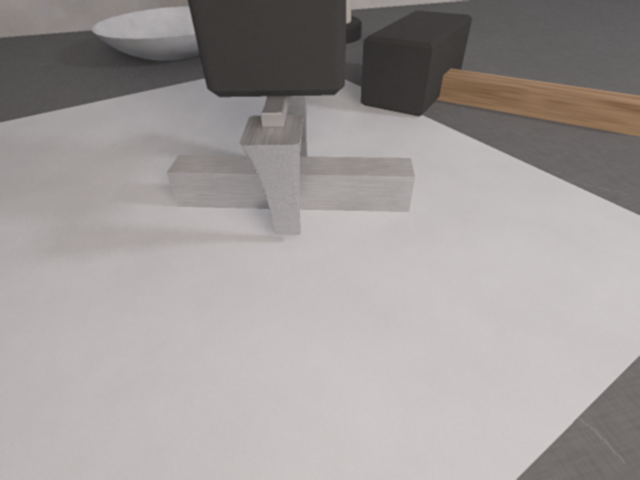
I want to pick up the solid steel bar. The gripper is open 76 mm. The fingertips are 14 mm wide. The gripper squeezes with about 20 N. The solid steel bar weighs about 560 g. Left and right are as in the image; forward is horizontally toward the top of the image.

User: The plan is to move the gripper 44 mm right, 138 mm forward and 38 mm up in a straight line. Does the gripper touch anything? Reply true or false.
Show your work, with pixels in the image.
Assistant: Path of the gripper's tip: (293, 191) to (351, 57)
Height above the table: 5 mm to 43 mm
After 28 mm, a finger hits the solid steel bar at (314, 174).
Answer: true
